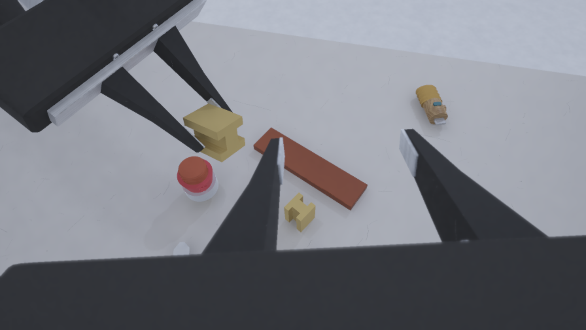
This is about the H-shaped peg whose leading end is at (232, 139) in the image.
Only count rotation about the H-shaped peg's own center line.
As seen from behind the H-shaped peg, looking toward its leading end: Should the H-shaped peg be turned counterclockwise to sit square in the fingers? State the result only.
no
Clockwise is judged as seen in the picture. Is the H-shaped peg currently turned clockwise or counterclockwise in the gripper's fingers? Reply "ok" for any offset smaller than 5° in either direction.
clockwise
